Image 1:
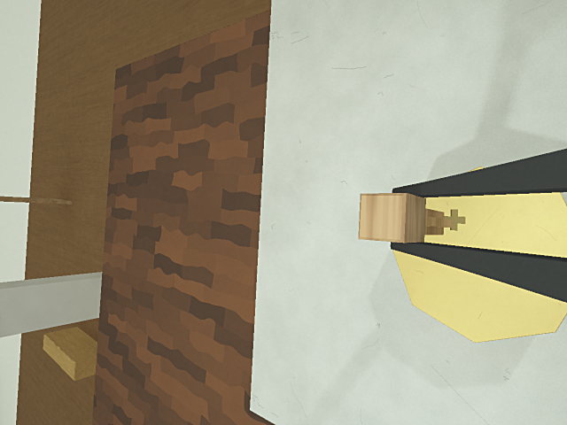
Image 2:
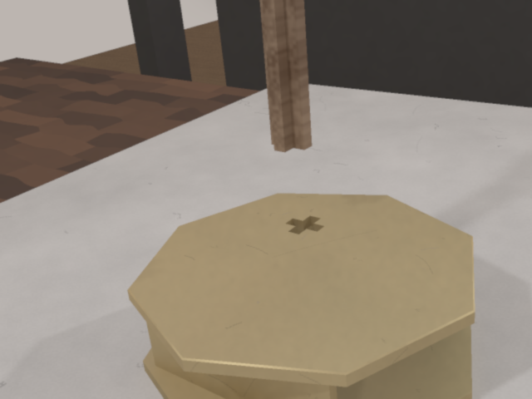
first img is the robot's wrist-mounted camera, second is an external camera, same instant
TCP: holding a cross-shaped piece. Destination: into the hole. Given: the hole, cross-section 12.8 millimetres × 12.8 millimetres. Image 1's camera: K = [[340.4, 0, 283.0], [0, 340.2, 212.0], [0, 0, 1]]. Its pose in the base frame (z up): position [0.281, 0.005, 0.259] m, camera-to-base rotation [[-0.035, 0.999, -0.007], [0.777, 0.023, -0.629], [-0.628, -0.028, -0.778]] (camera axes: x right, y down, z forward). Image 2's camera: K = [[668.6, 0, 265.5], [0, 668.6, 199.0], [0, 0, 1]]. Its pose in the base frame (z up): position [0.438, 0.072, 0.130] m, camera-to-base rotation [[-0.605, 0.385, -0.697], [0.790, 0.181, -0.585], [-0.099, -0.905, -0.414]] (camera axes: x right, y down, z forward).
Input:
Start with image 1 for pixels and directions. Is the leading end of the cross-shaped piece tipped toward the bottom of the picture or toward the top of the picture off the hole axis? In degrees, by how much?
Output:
down, 2°

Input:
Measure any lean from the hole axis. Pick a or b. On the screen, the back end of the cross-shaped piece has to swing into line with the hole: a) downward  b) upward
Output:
a

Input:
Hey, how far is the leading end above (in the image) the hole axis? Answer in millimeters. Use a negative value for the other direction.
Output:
-2.3

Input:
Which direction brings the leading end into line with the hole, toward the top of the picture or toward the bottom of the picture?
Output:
up

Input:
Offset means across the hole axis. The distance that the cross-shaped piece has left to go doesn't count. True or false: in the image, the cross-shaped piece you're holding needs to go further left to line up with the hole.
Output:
False
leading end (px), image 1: [440, 223]
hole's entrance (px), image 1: [454, 219]
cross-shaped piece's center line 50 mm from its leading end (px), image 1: [409, 220]
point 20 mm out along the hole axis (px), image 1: [445, 219]
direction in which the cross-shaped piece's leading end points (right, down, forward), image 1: [0.62, 0.05, 0.78]
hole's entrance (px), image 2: [304, 224]
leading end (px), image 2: [291, 145]
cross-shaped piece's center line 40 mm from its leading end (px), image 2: [282, 12]
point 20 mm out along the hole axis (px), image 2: [299, 168]
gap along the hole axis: 28.6 mm
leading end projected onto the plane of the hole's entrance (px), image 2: [298, 227]
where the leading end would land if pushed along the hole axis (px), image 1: [452, 223]
